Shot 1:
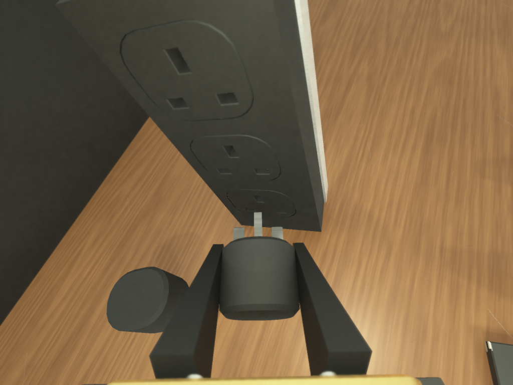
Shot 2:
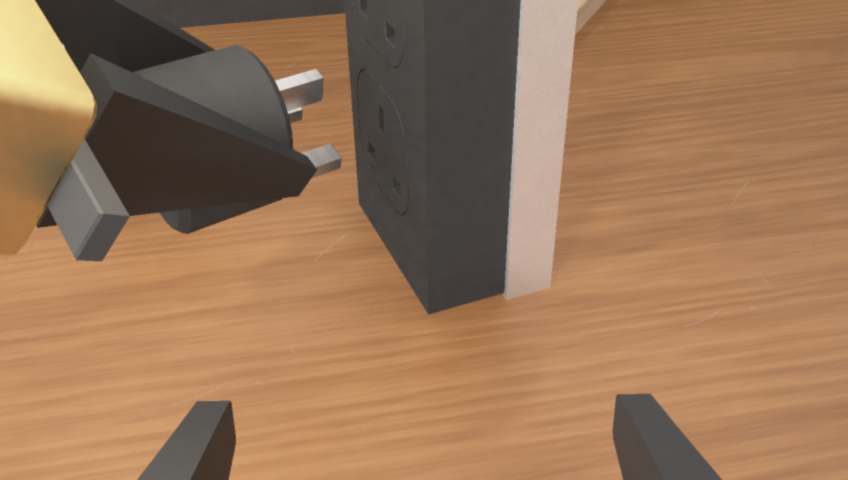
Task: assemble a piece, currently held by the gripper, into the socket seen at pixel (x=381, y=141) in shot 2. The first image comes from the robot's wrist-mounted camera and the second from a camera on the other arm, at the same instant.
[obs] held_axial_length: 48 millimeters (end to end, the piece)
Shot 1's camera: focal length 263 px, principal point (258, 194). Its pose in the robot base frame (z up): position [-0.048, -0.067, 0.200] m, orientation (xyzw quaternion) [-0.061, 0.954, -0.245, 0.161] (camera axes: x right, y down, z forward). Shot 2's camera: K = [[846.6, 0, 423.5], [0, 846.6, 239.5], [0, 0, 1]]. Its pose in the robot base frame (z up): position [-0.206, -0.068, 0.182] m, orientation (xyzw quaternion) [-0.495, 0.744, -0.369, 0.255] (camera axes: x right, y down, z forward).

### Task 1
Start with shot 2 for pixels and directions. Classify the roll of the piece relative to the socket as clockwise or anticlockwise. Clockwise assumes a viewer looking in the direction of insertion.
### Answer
clockwise

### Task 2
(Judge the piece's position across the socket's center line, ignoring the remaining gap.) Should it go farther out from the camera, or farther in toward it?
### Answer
Farther out from the camera, 16.8 mm.

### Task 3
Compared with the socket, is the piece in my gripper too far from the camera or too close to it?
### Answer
It's too close to the camera.

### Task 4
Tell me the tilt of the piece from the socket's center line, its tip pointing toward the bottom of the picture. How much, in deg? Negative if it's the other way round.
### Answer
-6

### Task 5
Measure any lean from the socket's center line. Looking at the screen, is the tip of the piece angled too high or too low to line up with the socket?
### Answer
Too high

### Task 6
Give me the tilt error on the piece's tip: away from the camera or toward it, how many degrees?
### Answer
Away from the camera, 11°

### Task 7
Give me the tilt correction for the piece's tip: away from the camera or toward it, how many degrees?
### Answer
Toward the camera, 11°

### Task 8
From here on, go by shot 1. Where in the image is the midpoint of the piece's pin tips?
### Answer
(257, 221)

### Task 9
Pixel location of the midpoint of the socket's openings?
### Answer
(261, 204)

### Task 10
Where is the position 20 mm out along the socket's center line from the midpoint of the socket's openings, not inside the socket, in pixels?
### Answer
(255, 232)

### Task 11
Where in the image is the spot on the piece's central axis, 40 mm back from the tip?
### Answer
(259, 297)

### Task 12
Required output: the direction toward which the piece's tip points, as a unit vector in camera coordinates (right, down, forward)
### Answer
[-0.02, -0.86, 0.52]

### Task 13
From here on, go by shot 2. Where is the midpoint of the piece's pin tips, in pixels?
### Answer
(318, 105)

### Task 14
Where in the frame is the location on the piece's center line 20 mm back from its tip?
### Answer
(253, 126)

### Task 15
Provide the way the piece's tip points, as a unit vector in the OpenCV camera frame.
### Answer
[0.82, -0.35, 0.46]

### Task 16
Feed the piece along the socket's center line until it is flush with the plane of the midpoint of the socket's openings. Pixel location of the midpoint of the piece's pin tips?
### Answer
(388, 91)

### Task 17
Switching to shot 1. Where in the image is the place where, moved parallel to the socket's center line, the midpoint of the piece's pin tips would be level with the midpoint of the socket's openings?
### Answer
(264, 189)

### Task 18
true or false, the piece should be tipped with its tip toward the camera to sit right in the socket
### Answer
true

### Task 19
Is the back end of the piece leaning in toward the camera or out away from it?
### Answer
toward
